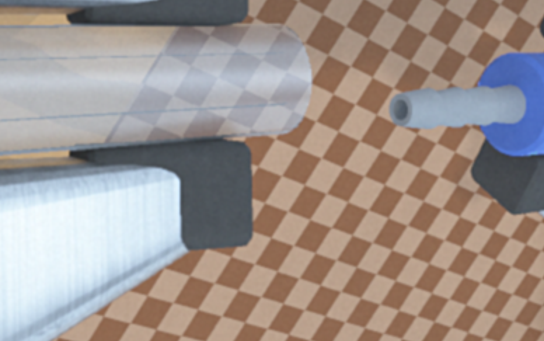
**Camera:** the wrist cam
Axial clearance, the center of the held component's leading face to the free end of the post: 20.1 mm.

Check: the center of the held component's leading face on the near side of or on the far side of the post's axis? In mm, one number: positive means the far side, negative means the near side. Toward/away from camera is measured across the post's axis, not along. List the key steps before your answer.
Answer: Leading end at [280, 78], post at [400, 109]
Gap along the axis ≈ 20.1 mm
Pushed straight on, it lands at [427, 75]
Its miss has a component of 27.9 px to the near side
Scale that way ≈ 6.68 px/mm
Offset = 27.9 / 6.68 = 4.2 mm
=> -4.2
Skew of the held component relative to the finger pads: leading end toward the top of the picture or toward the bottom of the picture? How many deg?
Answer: up, 1°
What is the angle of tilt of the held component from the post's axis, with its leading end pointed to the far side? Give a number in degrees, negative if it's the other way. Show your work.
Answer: Leading end at [280, 78]
20 mm back along its center line: [87, 86]
If it were straight, that would be at [94, 83]
The difference has a component of 7.9 px to the far side
At about 6.24 px/mm, that's 7.9 / 6.24 = 1.3 mm
Its rear end leans asin(1.3 / 20) = 4° that way, so its leading end points to the near side
=> -4
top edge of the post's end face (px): [399, 93]
